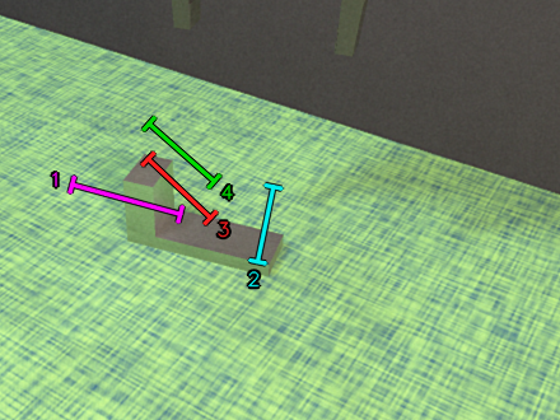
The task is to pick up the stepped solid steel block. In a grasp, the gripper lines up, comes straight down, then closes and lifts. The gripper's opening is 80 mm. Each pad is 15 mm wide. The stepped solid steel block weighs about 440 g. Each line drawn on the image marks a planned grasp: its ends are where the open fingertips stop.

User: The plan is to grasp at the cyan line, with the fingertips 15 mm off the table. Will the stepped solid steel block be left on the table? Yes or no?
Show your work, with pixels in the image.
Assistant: Open fingertips: (257, 261) and (273, 186)
Way in: clear.
Between the pads: nothing. They close 6 mm short of it.
Answer: Yes
